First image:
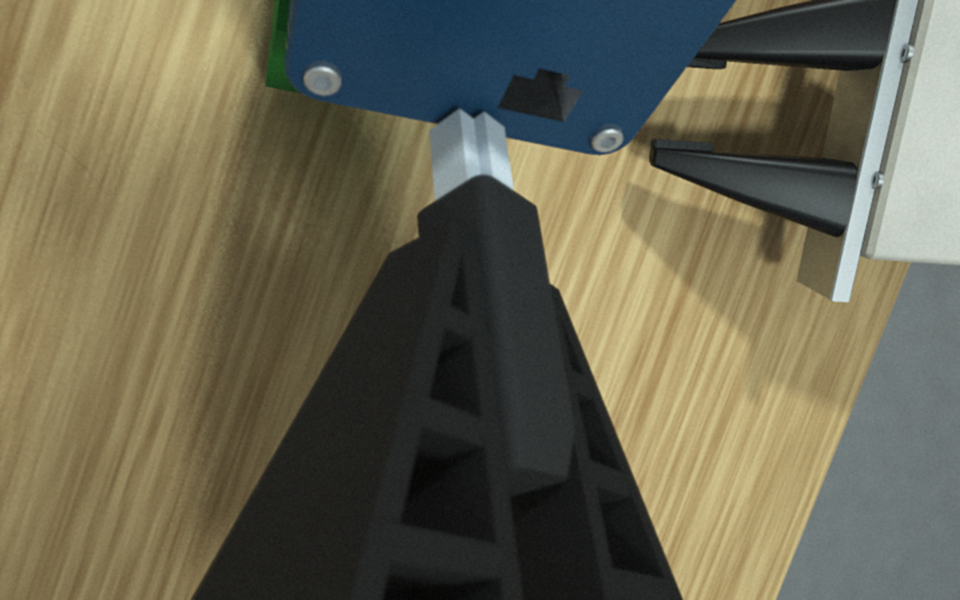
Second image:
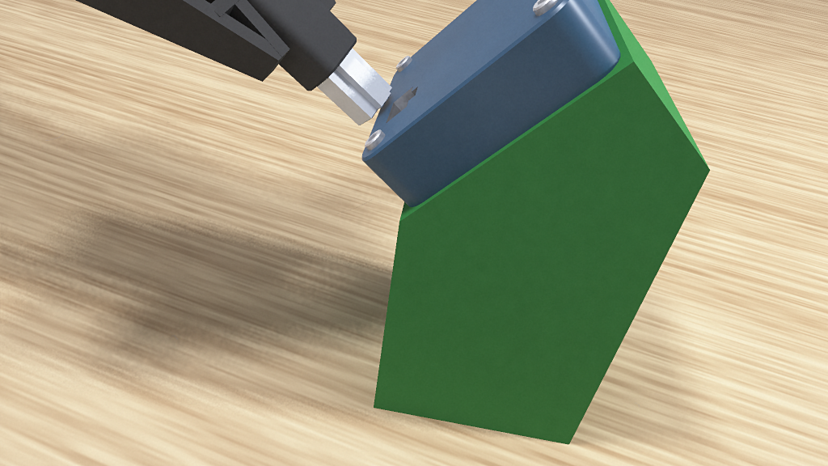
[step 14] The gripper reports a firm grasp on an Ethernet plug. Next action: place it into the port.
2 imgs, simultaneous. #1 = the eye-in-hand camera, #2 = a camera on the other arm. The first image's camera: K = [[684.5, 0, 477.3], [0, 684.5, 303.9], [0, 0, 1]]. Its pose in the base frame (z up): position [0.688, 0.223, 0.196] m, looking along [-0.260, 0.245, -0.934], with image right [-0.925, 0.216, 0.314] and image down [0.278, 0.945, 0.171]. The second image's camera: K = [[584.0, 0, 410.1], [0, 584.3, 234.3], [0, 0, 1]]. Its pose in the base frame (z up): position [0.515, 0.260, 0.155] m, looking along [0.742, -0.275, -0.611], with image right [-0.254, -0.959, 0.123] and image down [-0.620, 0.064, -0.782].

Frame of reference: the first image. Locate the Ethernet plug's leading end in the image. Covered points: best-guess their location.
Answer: [468, 136]
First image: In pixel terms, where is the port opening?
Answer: [539, 99]
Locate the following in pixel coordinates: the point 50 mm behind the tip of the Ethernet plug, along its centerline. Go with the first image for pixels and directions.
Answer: [503, 431]
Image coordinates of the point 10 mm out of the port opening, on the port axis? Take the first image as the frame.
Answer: [548, 146]
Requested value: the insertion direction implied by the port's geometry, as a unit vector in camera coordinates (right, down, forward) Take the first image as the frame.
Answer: [-0.09, -0.86, 0.51]
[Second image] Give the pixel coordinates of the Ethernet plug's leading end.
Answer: [376, 107]
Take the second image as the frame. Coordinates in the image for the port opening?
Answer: [399, 104]
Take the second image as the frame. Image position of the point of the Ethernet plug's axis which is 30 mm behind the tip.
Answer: [287, 22]
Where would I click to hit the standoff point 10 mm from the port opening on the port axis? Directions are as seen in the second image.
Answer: [371, 74]
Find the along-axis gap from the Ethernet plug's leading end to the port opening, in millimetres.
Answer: 1.3 mm
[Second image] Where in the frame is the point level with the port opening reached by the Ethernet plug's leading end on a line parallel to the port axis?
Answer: [379, 110]
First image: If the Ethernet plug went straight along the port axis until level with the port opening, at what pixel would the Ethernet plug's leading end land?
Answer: [467, 130]
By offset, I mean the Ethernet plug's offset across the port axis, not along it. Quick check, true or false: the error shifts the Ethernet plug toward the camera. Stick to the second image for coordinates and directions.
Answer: False
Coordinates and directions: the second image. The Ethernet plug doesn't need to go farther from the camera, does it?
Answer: No, it doesn't.
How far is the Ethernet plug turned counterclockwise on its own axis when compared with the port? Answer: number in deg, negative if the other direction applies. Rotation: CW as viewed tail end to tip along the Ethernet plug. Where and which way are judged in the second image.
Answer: -28.9
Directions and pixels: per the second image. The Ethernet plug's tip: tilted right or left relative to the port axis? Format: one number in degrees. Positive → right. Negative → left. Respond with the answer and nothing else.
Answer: 2.3
